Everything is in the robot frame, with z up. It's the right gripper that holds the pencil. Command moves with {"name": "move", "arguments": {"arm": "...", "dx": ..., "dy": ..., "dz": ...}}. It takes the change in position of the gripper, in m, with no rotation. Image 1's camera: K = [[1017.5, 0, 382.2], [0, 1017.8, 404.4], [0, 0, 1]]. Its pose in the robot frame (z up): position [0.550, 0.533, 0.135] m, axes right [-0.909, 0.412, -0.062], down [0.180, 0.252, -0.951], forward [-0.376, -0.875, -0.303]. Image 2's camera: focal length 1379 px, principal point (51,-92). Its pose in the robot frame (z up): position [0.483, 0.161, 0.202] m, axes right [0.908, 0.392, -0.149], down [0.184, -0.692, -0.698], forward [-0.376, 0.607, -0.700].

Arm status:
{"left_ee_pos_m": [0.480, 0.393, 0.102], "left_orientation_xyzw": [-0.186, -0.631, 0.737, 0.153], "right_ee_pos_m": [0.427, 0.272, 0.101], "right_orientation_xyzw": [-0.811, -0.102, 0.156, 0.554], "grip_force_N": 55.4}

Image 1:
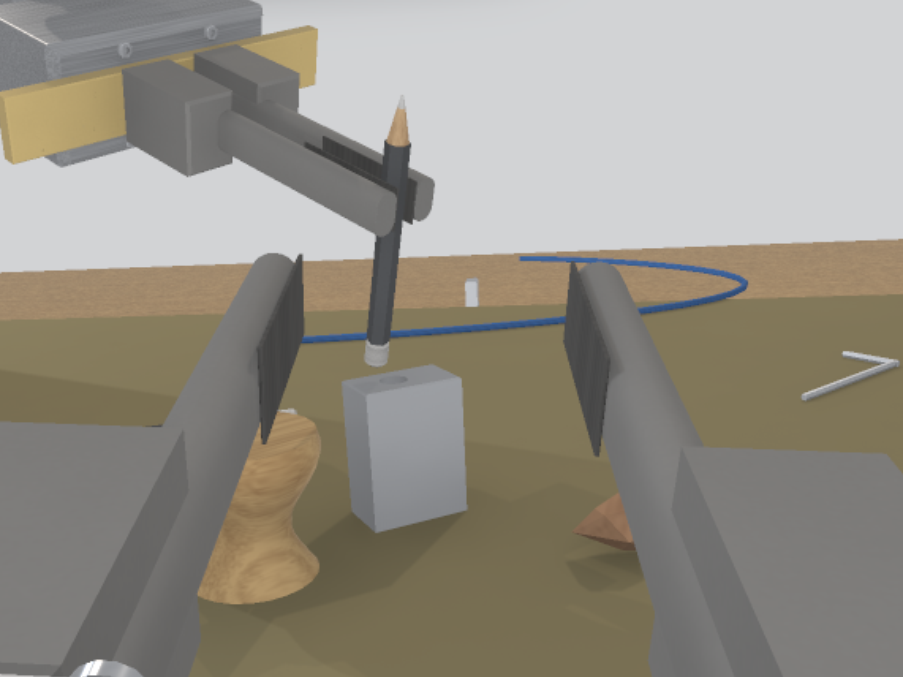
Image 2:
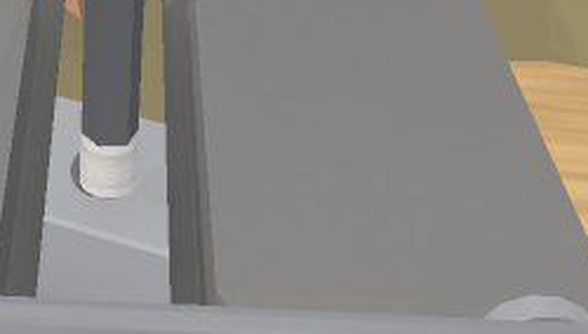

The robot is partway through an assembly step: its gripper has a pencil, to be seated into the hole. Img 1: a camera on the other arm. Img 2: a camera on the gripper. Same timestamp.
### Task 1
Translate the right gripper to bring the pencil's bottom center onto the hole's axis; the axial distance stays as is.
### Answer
{"name": "move", "arguments": {"arm": "right", "dx": -0.003, "dy": 0.005, "dz": 0.000}}
